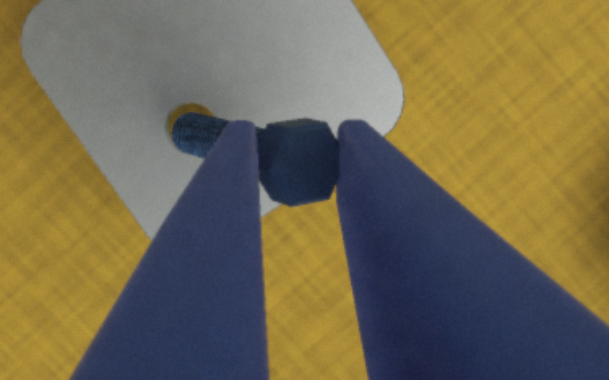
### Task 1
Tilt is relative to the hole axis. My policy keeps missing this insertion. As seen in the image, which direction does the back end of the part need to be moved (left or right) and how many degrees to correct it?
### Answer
Left, 30 degrees
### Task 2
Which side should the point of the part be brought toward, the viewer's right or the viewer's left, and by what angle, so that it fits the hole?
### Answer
The viewer's right, 30°
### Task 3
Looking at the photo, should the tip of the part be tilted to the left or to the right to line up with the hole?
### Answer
To the right.
